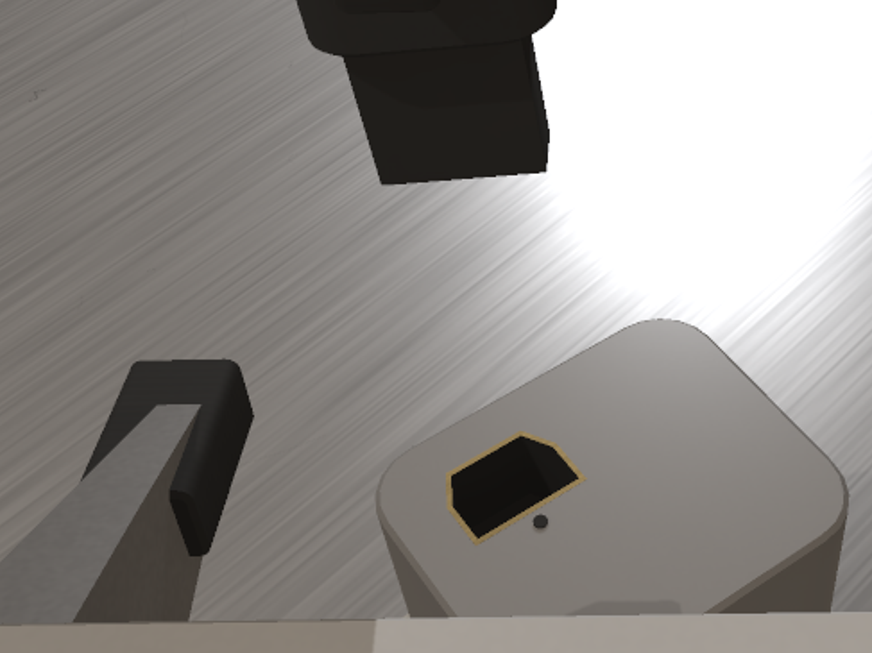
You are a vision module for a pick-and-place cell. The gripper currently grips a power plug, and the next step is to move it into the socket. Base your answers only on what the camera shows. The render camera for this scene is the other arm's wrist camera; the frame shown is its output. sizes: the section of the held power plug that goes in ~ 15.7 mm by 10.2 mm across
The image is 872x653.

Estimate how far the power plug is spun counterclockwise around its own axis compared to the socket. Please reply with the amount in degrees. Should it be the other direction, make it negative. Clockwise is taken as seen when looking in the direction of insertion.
-35.8
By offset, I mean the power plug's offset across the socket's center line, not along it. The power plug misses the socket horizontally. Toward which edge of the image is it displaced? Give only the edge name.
right
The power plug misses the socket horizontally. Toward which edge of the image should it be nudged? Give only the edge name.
left
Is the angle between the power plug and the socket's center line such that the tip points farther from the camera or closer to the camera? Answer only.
Closer
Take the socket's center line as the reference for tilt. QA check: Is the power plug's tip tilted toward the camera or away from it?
The tip is tilted 7.2° toward the camera.
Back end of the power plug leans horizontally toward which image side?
Left
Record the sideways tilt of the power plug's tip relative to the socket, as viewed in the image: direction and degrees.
Right, 3.5°
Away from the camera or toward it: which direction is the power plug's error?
Toward the camera.
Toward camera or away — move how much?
7.7 mm away from the camera.
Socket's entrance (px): (507, 481)
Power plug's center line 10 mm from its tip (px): (447, 58)
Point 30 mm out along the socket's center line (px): (483, 343)
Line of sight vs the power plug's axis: 55.1 degrees
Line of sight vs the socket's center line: 34.5 degrees
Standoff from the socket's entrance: 68.3 mm
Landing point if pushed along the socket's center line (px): (529, 525)
